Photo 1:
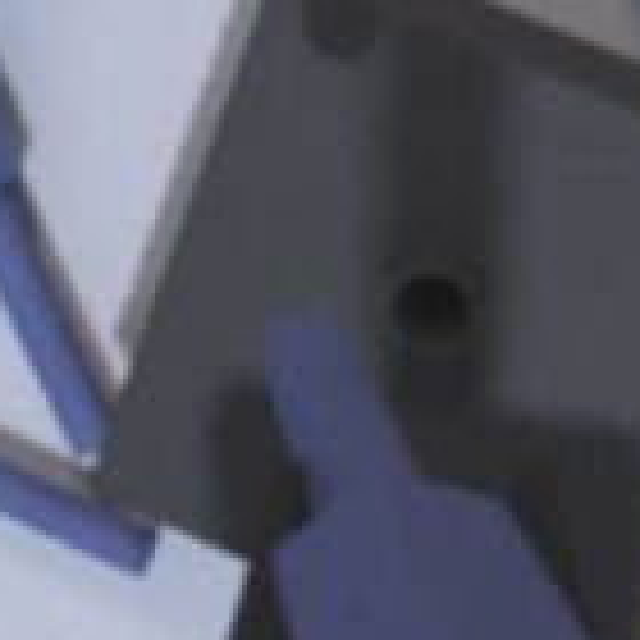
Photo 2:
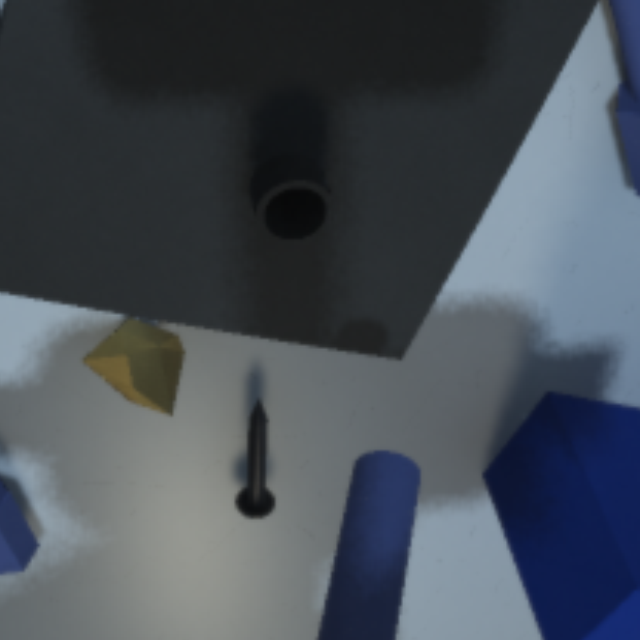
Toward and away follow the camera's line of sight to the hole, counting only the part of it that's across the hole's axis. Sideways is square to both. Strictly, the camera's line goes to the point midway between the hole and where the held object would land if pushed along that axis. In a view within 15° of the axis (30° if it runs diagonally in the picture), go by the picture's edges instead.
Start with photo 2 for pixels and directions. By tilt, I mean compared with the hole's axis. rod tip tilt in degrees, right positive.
21

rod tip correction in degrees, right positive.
-21

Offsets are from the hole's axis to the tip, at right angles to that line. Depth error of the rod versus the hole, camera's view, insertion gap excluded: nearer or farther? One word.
farther

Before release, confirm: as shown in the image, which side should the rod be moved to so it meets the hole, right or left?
Left
